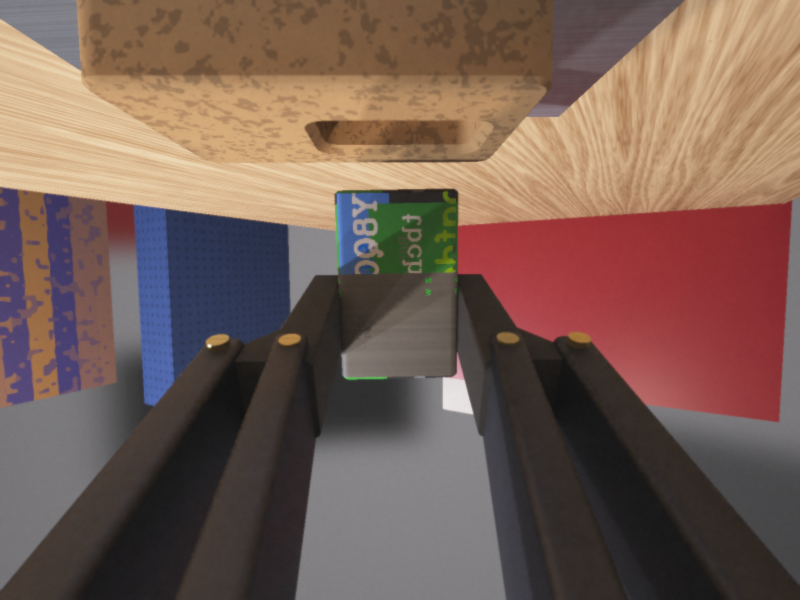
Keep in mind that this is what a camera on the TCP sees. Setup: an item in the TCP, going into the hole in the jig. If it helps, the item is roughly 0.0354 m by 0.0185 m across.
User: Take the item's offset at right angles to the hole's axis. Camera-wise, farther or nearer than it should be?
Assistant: Farther
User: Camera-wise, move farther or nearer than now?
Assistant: Nearer
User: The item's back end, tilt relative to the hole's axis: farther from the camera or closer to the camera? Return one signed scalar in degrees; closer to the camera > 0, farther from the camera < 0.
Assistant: -7
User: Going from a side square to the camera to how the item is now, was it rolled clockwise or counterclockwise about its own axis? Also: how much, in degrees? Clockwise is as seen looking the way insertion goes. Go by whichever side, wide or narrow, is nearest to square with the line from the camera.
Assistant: 0°
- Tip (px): (396, 191)
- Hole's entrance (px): (398, 139)
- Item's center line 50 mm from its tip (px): (399, 351)
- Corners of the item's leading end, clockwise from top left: (336, 190), (455, 188), (448, 192), (344, 194)
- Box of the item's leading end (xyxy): [336, 188, 455, 194]
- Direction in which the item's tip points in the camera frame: [-0.02, -0.98, -0.18]
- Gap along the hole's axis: 7 mm
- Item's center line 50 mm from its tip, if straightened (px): (397, 355)
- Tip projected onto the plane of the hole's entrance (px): (396, 166)
